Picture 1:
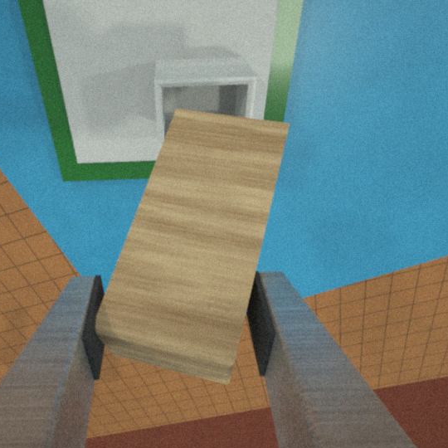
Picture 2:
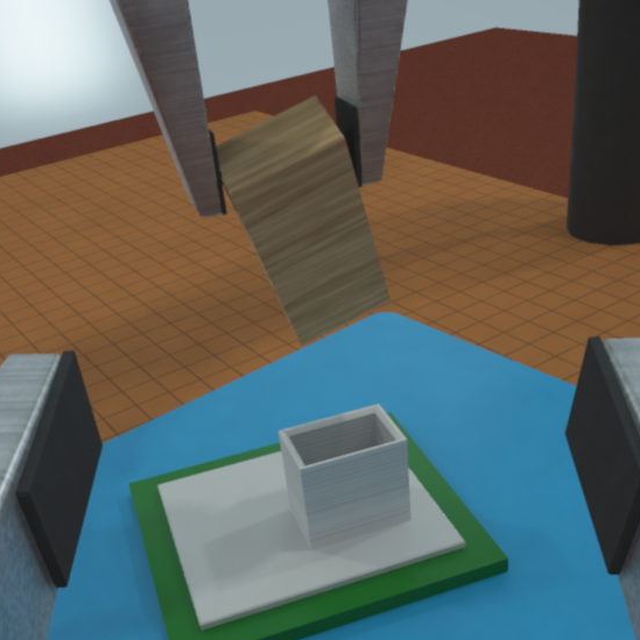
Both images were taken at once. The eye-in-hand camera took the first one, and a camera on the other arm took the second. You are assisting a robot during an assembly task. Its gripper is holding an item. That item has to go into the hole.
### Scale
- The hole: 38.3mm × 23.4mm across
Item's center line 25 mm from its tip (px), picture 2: x=319, y=261
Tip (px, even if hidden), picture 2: x=335, y=304
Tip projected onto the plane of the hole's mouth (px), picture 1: x=215, y=97
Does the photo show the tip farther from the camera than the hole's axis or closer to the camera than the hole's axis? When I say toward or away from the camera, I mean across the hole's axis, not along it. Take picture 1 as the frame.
Closer
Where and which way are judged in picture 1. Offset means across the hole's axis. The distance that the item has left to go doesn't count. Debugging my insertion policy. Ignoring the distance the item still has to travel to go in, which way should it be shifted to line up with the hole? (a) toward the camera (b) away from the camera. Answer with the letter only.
b
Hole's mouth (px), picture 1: x=204, y=116
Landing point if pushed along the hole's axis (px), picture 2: x=346, y=423
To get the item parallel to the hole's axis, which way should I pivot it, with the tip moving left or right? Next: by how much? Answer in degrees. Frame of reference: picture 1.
24° left
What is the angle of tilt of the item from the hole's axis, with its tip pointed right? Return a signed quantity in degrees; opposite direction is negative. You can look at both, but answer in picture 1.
24
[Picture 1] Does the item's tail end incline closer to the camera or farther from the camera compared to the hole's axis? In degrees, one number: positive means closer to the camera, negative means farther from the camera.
-18
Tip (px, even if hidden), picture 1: x=230, y=141
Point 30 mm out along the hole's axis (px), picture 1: x=209, y=139
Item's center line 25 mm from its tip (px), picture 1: x=212, y=199
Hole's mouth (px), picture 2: x=341, y=435
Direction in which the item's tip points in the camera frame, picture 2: [0.23, 0.44, 0.87]
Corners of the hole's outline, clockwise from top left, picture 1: x=161, y=88, x=249, y=85, x=243, y=141, x=164, y=144
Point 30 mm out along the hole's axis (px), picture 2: x=334, y=370
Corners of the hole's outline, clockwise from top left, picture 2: x=287, y=432, x=374, y=409, x=396, y=437, x=305, y=463
